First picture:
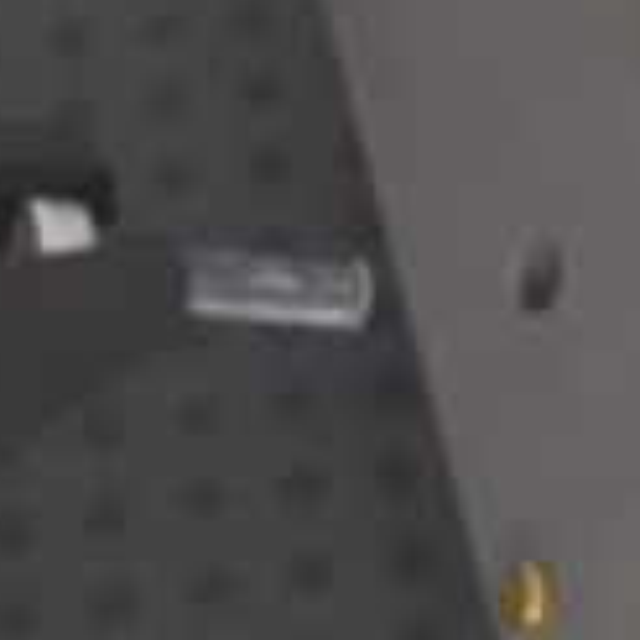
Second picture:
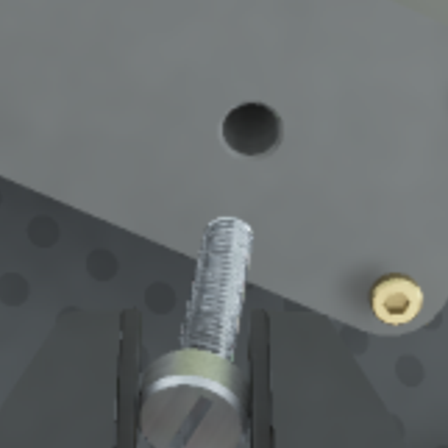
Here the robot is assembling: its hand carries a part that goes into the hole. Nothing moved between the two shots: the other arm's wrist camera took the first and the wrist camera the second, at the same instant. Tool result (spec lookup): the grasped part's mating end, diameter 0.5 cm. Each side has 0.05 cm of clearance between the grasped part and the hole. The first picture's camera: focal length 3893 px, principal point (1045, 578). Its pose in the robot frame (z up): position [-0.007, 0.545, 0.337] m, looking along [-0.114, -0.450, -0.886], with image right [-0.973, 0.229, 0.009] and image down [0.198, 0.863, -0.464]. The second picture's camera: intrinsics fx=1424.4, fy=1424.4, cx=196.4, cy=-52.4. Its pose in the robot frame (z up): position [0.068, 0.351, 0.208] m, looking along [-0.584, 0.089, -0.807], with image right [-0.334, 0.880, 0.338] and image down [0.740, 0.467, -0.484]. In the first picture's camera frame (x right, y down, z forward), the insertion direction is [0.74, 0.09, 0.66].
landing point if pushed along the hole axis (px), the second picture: (226, 177)
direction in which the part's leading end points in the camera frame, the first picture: [0.85, 0.05, 0.52]

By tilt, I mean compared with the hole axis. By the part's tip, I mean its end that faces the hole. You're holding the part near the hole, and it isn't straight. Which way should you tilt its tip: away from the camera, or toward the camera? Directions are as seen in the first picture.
away

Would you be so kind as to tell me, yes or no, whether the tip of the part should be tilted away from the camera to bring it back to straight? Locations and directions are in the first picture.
Yes
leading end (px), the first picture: (359, 297)
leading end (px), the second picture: (228, 235)
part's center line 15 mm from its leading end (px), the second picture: (208, 335)
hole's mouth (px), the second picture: (250, 131)
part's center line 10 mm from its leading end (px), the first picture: (234, 284)
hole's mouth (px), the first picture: (535, 274)

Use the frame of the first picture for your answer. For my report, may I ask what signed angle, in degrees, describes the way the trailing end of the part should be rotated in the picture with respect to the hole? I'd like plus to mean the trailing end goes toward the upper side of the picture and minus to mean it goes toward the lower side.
+3.2°

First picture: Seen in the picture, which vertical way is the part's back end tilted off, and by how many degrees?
Down, 3.2°
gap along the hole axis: 13 mm

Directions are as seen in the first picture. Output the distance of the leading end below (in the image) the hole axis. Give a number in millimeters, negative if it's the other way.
4

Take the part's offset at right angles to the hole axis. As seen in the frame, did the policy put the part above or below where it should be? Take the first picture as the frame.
Below

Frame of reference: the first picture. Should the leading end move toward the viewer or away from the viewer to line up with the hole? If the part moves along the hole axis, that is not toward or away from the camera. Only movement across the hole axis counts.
toward
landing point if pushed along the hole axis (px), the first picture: (496, 318)
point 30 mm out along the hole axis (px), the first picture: (195, 217)

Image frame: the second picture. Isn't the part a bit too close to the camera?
No

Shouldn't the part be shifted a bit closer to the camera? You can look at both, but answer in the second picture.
Yes
